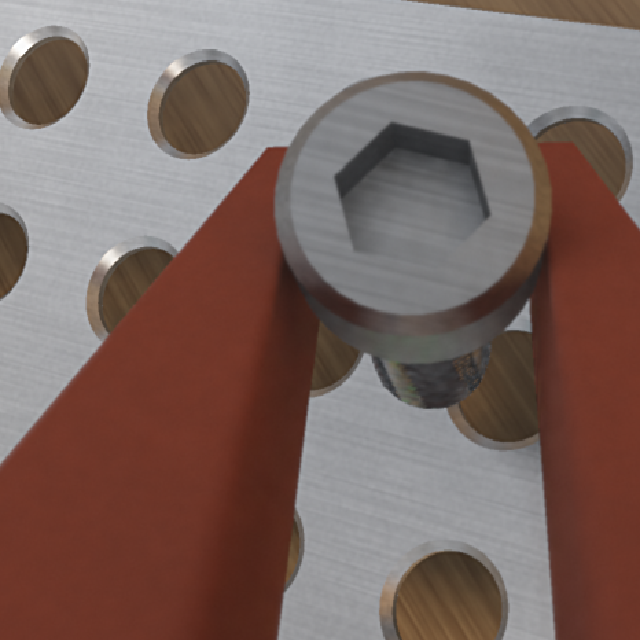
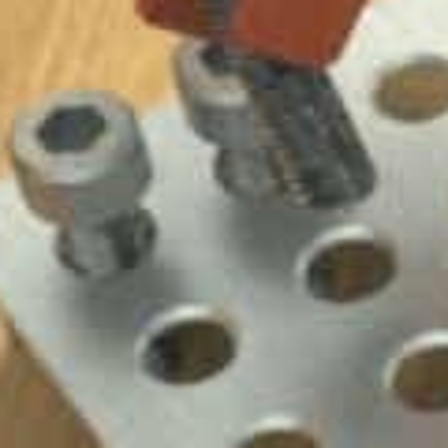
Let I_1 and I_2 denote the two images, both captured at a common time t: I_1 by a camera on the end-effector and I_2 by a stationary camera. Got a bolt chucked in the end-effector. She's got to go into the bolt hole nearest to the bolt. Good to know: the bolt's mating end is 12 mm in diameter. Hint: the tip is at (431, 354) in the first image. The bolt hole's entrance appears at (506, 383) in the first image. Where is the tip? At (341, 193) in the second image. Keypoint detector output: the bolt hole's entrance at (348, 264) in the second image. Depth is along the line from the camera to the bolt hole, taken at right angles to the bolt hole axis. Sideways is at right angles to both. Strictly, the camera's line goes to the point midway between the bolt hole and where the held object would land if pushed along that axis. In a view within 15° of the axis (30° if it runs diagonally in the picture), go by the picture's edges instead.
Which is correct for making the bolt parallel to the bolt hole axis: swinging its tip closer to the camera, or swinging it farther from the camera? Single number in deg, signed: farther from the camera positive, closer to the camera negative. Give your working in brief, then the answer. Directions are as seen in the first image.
Tip at (431, 354)
50 mm back along its center line: (413, 205)
If it were straight, that would be at (173, 204)
The difference has a component of 183.2 px closer to the camera
At about 12.32 px/mm, that's 183.2 / 12.32 = 14.9 mm
Its rear end leans asin(14.9 / 50) = 17° that way, so its tip points farther from the camera
So: -17
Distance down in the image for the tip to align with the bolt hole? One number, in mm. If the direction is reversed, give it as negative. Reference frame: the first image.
-1.4
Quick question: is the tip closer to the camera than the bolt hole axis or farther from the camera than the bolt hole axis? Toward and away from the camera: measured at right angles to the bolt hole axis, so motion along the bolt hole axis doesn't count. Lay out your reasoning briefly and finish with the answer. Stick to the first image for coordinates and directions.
The first image: tip at (431, 354), bolt hole at (506, 383)
The second image: tip at (341, 193), bolt hole at (348, 264)
Let g be the gap along the axis, d the offset away from the first image's camera, and s the offset downward in the first image
s ≈ 1.4 mm
In the first image it looks 8.1 mm out along the axis: 0.37 g + 0.93 d - 0.01 s = 8.1
In the second image it looks 10.0 mm out along the axis: 0.68 g - 0.73 d + 0.04 s = 10.0
Solving: g = 16.8 mm, d = 2.0 mm
So: Farther
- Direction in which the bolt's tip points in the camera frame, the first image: [0.03, 0.23, 0.97]
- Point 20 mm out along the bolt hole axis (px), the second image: (324, 170)
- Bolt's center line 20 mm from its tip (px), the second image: (285, 78)
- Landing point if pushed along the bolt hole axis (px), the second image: (360, 272)
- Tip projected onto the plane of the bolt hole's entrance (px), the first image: (485, 385)
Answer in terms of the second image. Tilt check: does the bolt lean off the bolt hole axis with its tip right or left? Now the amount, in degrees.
Right, 10 degrees
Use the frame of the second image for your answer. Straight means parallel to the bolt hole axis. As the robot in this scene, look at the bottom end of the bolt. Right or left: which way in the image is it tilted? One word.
right
